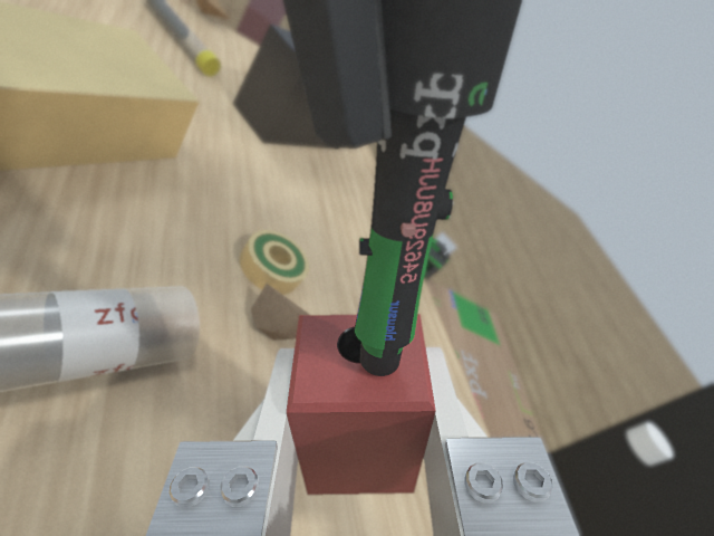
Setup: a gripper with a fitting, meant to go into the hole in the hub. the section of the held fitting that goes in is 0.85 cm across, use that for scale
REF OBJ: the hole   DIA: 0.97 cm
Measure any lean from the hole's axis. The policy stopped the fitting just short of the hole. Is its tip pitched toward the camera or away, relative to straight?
Its tip is pitched toward the camera.

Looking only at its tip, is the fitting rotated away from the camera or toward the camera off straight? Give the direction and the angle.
Toward the camera, 4°

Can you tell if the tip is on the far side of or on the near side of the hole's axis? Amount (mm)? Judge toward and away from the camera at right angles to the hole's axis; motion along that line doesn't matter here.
5 mm to the near side

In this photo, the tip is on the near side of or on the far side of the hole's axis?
near side
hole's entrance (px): (360, 343)
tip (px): (379, 360)
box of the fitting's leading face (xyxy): [360, 345, 398, 376]
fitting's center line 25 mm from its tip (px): (395, 267)
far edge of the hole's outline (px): (361, 326)
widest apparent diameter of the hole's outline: 44 px
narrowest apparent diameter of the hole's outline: 35 px
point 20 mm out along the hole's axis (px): (360, 278)
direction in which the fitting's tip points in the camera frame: [-0.08, 0.77, 0.63]
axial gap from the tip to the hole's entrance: 1 mm
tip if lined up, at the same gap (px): (360, 342)
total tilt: 6°
